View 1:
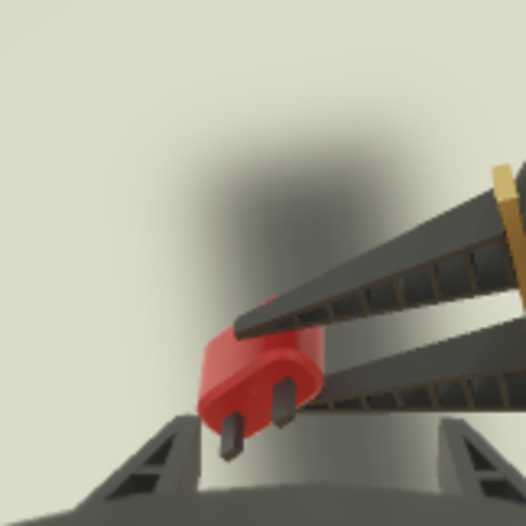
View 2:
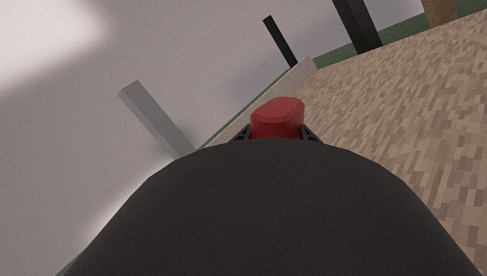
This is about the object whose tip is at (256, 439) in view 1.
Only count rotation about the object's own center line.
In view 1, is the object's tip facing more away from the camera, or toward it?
Toward

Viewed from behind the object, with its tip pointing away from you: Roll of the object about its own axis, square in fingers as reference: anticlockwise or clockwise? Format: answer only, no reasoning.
Clockwise
